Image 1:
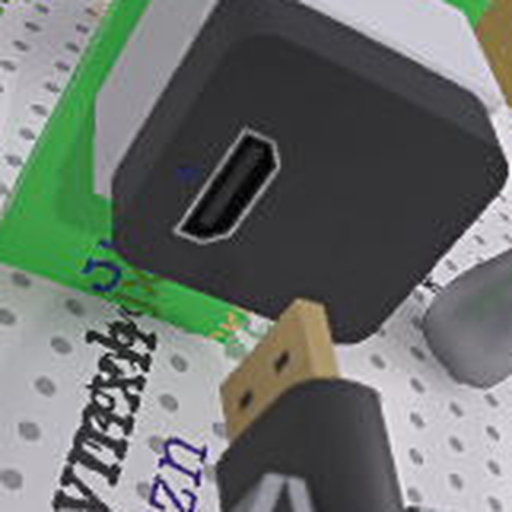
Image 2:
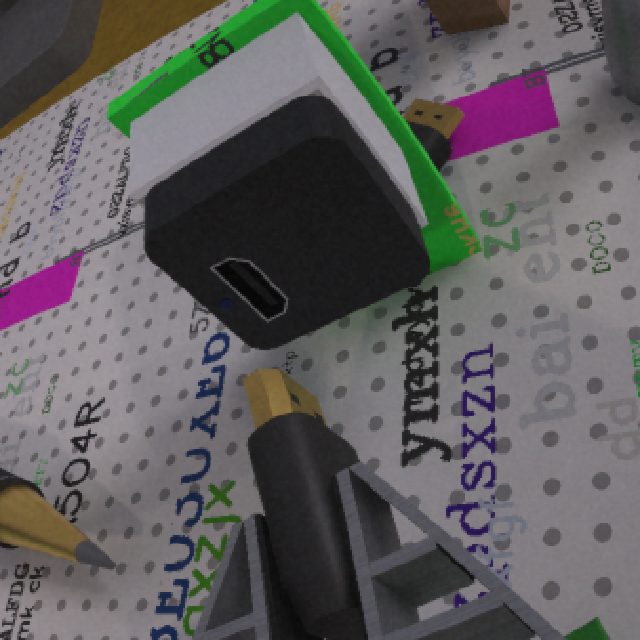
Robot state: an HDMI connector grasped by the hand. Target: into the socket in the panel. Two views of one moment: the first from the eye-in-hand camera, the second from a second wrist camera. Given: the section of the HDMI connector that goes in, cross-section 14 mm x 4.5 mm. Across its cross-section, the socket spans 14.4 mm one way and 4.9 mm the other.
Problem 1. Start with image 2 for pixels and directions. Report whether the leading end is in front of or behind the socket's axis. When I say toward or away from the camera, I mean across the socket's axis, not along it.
in front

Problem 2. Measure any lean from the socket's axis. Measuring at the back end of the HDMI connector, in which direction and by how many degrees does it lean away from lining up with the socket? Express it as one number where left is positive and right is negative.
-10°

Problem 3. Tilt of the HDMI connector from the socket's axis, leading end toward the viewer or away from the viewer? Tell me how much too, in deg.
0°

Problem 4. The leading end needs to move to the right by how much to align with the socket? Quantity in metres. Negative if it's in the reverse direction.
-0.003

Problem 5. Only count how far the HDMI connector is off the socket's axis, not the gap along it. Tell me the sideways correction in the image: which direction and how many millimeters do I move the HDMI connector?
Left, 3 mm
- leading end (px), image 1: (276, 347)
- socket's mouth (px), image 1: (231, 191)
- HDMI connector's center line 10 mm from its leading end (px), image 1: (295, 441)
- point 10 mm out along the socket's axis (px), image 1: (239, 255)
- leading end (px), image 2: (285, 391)
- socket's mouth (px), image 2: (254, 287)
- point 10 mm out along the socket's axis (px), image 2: (259, 338)
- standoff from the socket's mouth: 0.021 m
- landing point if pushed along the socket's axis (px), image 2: (272, 279)
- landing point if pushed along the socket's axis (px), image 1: (258, 203)
